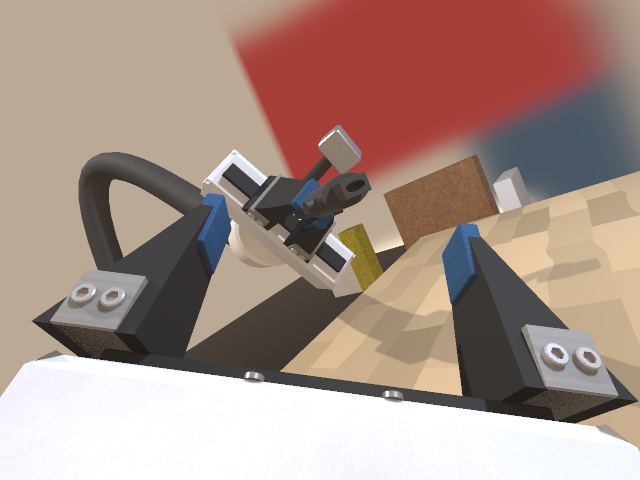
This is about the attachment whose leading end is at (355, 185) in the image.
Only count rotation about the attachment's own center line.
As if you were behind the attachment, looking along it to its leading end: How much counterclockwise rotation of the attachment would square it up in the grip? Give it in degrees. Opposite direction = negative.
-27
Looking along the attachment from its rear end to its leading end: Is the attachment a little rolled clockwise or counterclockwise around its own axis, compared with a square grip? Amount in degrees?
Counterclockwise, 27°
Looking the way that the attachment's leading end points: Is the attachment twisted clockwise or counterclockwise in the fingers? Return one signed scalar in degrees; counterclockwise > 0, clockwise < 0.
+27
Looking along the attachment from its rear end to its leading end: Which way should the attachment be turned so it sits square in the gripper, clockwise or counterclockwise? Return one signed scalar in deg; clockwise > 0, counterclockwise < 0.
+27
